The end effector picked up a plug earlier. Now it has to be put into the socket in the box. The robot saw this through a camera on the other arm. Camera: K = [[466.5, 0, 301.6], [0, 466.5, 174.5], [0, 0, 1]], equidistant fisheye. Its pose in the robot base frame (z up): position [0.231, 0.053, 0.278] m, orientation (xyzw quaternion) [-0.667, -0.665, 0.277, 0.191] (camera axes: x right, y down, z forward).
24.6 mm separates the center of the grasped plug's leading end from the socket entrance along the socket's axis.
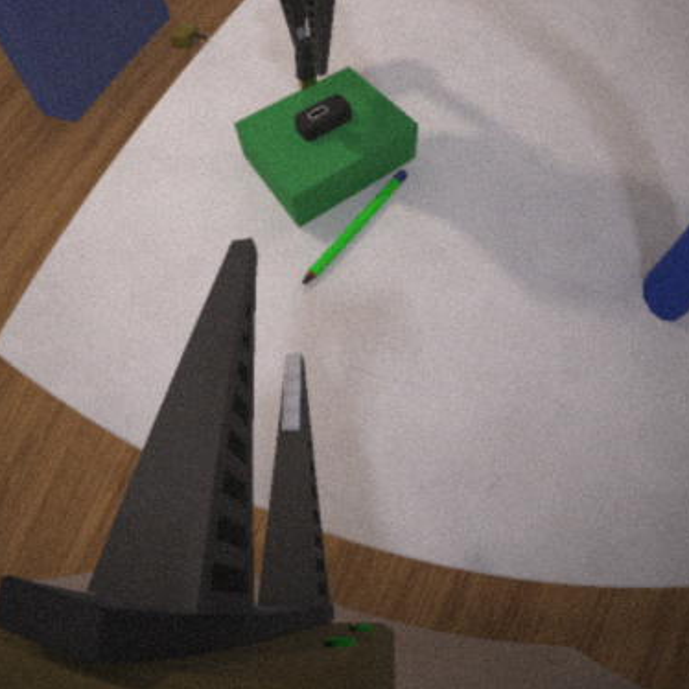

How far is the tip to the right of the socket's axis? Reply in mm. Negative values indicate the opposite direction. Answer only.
-4.4

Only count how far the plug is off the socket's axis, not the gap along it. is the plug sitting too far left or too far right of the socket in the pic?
too far left

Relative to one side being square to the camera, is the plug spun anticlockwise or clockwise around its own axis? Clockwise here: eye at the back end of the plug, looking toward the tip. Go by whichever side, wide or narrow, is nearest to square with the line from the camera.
Anticlockwise

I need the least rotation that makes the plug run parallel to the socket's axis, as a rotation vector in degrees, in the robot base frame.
[7, -11, 0]

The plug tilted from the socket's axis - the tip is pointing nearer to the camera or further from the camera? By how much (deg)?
Further, 11°

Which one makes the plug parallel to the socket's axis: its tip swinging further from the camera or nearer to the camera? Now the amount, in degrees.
Nearer, 11°

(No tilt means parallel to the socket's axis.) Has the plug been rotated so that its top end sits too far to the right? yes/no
yes

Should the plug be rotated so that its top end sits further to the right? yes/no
no

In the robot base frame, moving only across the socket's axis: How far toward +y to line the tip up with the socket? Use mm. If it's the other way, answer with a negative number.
4.5

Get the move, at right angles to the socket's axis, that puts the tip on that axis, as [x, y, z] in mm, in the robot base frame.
[1.3, 4.5, 0.0]

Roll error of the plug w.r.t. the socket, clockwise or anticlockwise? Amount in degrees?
Can't tell exactly from this view: somewhere between 17° clockwise and 21° anticlockwise. A closer look or another angle would help.

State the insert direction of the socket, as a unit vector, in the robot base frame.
[0.00, 0.00, -1.00]
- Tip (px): (307, 85)
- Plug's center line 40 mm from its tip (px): (308, 44)
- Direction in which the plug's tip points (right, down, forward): [0.00, 0.47, 0.88]
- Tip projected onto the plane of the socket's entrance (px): (311, 111)
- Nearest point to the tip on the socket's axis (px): (314, 86)
